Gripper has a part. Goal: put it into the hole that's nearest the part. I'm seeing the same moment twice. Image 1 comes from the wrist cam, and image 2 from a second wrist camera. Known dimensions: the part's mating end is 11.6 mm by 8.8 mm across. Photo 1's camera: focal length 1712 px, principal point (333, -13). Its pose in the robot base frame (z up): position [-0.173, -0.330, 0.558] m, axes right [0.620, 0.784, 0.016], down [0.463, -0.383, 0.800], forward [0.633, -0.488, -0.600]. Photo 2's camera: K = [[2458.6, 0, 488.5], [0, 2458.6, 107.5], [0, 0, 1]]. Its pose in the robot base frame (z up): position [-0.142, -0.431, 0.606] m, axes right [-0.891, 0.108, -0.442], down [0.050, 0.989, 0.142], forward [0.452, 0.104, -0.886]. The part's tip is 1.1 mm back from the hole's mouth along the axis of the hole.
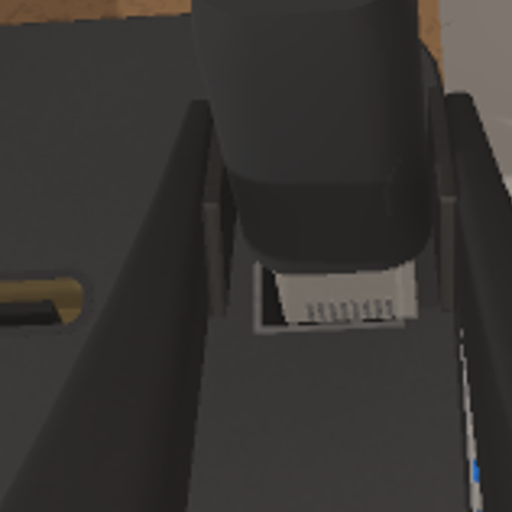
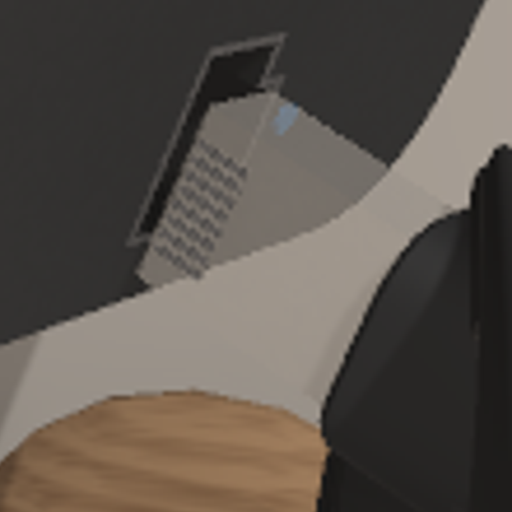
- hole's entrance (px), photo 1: (328, 287)
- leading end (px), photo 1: (350, 287)
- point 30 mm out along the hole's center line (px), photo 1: (295, 109)
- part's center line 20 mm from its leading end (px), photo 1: (332, 174)
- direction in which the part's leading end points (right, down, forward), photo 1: [0.08, 0.60, 0.80]
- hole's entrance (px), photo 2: (206, 138)
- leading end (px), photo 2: (201, 180)
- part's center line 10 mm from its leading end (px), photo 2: (335, 271)
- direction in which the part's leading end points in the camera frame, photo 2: [-0.80, -0.51, 0.32]
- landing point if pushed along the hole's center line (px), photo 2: (187, 170)
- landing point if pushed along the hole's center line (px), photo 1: (351, 293)

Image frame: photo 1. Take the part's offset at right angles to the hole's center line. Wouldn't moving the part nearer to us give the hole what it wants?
No

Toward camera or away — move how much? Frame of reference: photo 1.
1 mm away from the camera.
